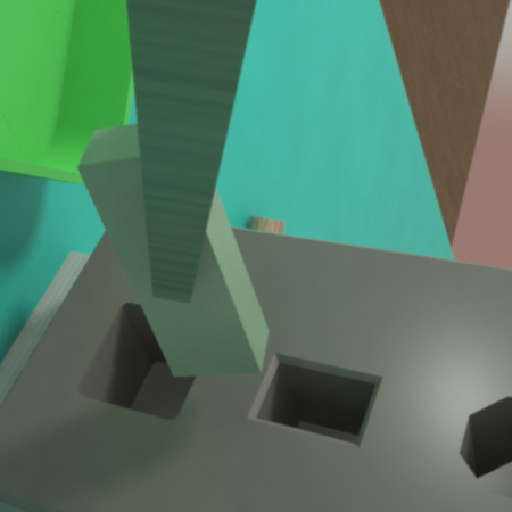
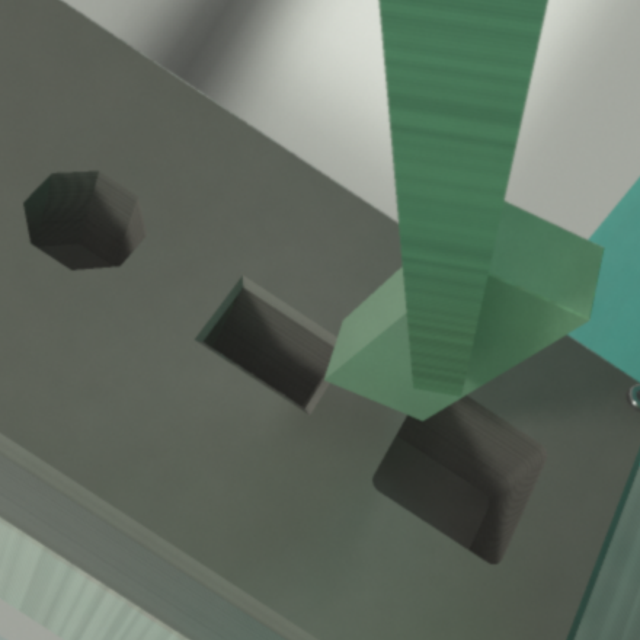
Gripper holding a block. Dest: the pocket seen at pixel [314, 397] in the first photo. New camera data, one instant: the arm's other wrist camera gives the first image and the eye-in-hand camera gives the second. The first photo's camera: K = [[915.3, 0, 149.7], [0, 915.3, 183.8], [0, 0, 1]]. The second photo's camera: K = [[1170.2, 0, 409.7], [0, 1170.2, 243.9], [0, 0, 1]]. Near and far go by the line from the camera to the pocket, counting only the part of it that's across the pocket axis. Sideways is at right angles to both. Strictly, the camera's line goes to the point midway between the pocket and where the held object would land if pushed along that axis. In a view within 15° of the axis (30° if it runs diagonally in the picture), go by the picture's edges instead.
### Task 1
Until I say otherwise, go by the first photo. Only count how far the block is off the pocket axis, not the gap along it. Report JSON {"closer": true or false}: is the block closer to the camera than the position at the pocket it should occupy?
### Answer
{"closer": false}
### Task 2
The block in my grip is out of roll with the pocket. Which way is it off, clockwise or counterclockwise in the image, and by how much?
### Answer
Counterclockwise, by 15°.
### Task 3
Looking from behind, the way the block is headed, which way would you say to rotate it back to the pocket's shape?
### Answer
Clockwise.
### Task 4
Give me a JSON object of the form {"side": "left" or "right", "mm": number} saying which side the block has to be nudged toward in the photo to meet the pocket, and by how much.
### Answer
{"side": "right", "mm": 14.0}
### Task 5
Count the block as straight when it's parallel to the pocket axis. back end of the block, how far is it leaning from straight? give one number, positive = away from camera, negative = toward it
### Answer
+9°
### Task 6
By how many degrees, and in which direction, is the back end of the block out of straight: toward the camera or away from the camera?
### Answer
9°, away from the camera
